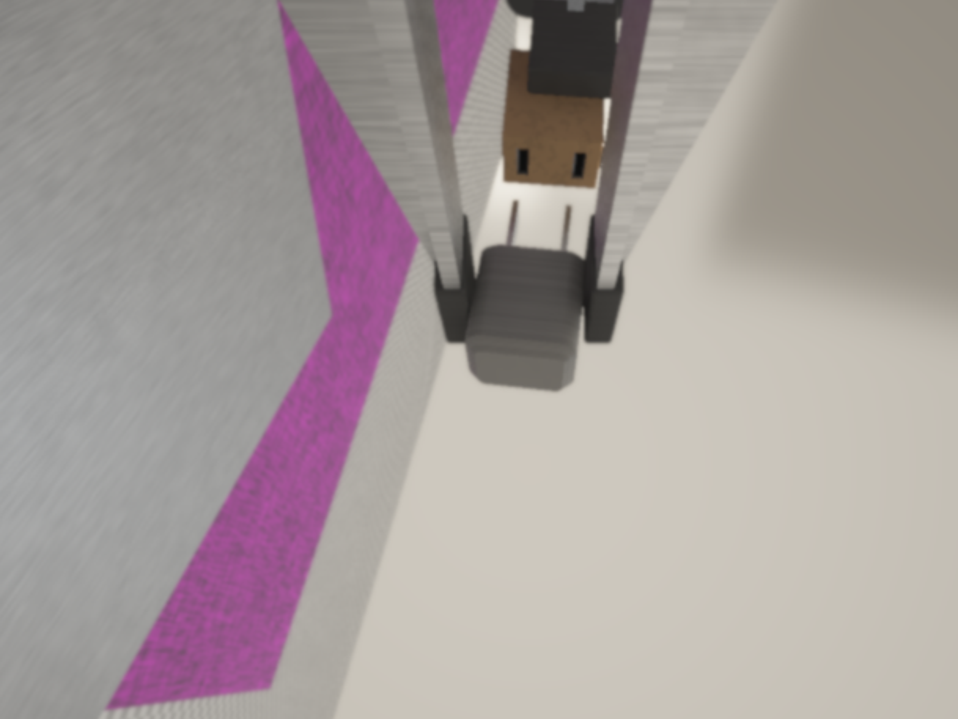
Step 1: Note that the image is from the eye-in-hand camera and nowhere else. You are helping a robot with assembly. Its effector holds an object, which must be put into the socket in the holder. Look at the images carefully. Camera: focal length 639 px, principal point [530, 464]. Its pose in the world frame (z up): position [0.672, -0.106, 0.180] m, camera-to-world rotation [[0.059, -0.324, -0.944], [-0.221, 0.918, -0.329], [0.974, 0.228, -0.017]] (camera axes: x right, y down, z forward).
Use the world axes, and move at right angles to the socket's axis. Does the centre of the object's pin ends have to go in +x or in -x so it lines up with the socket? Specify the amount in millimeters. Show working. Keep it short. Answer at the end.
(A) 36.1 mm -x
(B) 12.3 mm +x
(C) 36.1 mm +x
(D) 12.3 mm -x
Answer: Move right ≈ 1.3 mm, along [0.04, -0.16, 0.99]
Move away from the camera ≈ -12.2 mm, along [-1.00, -0.01, 0.04]
x: 1.3 × 0.04 + -12.2 × -1.0 = 12.3 mm
=> B
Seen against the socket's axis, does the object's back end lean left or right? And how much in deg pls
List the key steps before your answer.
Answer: Leading end at [542, 210]
30 mm back along its center line: [527, 315]
If it were straight, that would be at [535, 318]
The difference has a component of 8.1 px left
At about 4.42 px/mm, that's 8.1 / 4.42 = 1.8 mm
Its back end leans asin(1.8 / 30) = 3° that way, so its leading end points right
=> 3° left
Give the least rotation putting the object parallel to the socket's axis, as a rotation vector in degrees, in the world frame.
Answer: [4, 0, 2]
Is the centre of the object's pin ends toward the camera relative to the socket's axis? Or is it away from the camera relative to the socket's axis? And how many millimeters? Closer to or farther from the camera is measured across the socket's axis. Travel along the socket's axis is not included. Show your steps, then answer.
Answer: Leading end at [542, 210], socket at [550, 164]
Gap along the axis ≈ 2.6 mm
Pushed straight in, it lands at [542, 202]
Its miss has a component of 38.5 px away from the camera
Scale that way ≈ 3.17 px/mm
Offset = 38.5 / 3.17 = 12.1 mm
=> 12.1 mm away
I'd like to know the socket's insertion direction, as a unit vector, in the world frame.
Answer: [0.00, -0.99, -0.16]
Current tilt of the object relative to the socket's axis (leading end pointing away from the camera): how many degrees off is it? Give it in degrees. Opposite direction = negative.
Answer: 2
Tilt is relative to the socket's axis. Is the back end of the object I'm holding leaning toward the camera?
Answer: Yes.
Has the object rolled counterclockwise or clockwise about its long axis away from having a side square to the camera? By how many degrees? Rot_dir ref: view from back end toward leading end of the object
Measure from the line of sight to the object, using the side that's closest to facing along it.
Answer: 5° counterclockwise
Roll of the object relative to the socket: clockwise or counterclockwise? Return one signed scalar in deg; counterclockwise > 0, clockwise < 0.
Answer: 2
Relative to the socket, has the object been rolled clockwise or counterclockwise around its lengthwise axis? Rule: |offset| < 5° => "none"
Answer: none
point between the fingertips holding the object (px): [529, 308]
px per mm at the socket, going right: 4.4
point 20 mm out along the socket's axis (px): [546, 237]
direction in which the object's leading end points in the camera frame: [0.12, -0.93, 0.36]
